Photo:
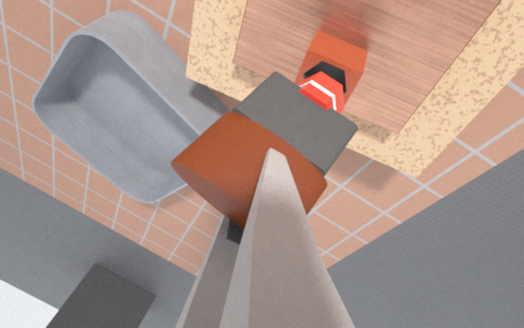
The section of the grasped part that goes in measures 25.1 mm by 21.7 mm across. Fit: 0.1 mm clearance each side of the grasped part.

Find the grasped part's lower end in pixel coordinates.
[324, 93]
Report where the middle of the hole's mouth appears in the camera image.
[324, 83]
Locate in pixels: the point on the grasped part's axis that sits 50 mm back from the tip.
[268, 156]
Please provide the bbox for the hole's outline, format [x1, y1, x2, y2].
[304, 62, 345, 102]
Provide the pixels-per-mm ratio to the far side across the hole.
1.6
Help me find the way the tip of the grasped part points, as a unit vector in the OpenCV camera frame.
[0.57, -0.64, 0.51]
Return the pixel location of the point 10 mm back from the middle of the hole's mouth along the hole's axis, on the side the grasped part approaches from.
[321, 92]
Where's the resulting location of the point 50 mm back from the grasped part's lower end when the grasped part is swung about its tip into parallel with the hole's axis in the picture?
[301, 156]
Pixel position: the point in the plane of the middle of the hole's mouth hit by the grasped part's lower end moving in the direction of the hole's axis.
[330, 74]
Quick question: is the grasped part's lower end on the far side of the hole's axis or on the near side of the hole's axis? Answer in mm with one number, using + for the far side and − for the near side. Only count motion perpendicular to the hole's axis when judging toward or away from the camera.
-6.2
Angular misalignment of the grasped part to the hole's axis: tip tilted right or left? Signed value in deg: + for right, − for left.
16
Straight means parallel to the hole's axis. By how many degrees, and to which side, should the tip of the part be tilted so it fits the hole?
16° to the left
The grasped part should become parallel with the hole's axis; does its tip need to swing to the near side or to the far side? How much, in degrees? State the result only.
far side, 10 degrees
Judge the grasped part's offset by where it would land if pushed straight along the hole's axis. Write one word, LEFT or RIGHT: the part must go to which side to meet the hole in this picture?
LEFT
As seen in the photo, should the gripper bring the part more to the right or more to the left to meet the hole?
It should bring it more to the left.
